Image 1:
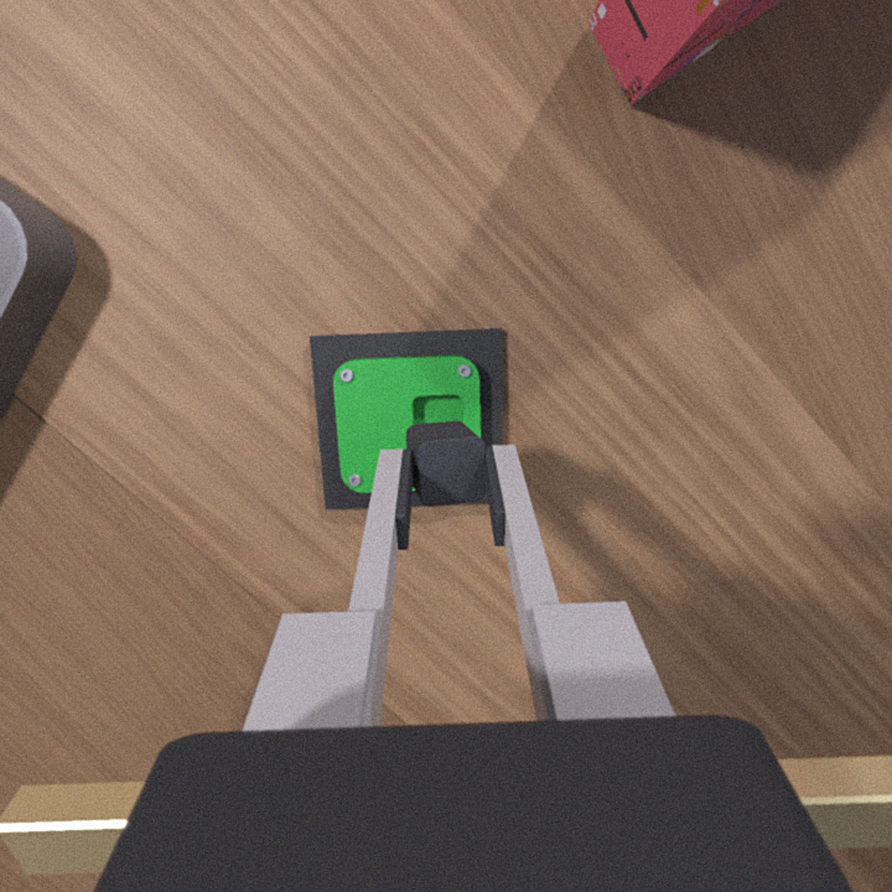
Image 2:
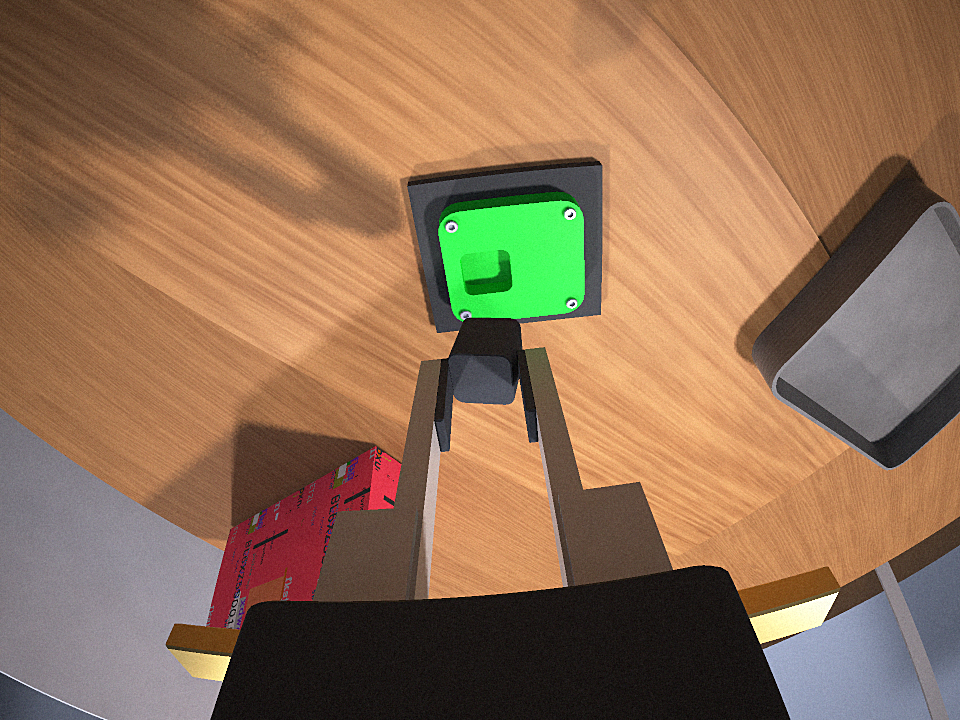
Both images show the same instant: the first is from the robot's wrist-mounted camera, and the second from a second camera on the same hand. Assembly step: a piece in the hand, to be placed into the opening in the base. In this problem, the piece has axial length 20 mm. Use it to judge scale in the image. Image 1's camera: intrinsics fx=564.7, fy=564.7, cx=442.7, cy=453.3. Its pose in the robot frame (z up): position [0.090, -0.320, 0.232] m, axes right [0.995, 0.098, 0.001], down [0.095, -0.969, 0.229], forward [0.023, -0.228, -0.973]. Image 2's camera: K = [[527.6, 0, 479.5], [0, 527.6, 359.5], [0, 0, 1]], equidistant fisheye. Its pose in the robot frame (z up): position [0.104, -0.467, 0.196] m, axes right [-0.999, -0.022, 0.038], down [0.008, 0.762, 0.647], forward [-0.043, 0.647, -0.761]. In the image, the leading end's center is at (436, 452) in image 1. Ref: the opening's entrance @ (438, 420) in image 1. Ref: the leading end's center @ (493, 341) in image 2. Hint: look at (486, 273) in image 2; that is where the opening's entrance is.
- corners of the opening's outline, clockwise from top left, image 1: (411, 396), (462, 394), (464, 444), (414, 446)
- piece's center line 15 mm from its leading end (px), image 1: (448, 466)
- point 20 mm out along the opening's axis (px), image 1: (437, 429)
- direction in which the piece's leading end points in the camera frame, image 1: [-0.23, -0.28, 0.93]
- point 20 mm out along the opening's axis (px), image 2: (489, 300)
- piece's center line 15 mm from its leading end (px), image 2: (484, 369)
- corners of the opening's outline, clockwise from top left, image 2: (458, 254), (509, 248), (513, 290), (465, 296)
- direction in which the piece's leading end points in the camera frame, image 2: [0.20, -0.60, 0.77]
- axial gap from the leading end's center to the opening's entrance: 47 mm
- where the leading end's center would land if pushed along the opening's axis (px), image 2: (486, 269)
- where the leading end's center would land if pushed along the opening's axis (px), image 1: (438, 425)
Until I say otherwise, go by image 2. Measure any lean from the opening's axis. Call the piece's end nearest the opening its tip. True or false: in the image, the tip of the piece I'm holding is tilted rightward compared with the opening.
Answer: True
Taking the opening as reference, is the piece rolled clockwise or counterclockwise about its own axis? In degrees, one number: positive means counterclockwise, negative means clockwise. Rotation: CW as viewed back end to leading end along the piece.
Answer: 0
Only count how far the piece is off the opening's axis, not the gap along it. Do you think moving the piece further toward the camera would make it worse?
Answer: Yes
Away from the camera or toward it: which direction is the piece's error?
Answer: Toward the camera.
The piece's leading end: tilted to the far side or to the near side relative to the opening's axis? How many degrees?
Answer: 4° to the far side
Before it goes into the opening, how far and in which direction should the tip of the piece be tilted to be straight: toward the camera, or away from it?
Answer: 4° toward the camera
